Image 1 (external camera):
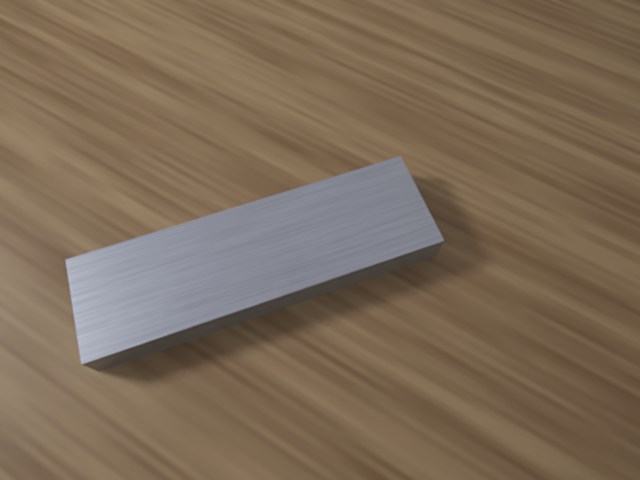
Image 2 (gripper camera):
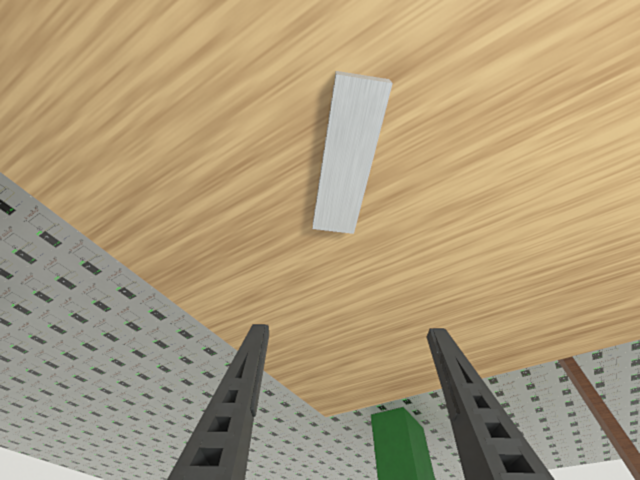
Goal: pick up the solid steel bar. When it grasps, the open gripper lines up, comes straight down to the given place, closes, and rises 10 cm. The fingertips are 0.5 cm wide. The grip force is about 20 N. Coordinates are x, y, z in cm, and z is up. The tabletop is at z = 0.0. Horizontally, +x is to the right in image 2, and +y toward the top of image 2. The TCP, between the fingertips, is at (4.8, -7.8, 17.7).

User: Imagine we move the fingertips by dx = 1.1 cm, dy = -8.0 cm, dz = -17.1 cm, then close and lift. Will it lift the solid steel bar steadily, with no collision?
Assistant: No.
